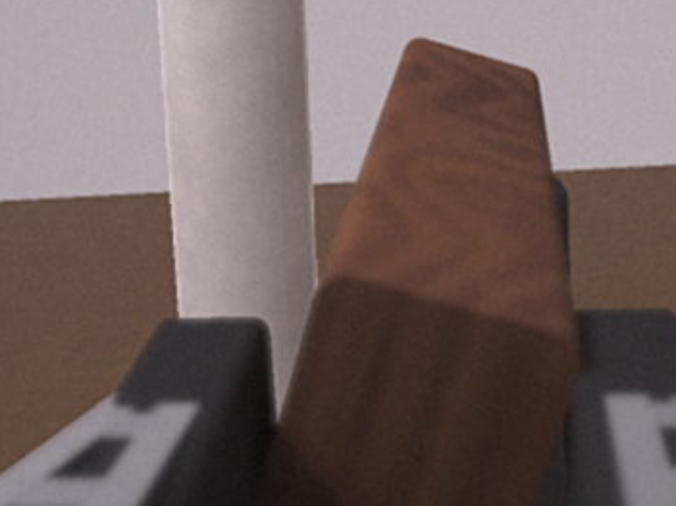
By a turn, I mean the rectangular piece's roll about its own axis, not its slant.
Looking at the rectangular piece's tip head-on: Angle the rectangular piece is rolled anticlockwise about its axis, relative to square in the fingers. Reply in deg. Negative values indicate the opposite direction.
+18
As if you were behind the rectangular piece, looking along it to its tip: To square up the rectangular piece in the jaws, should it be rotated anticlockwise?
yes
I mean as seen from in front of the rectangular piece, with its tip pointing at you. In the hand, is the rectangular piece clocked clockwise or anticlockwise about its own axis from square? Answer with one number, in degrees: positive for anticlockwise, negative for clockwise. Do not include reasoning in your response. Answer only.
+18
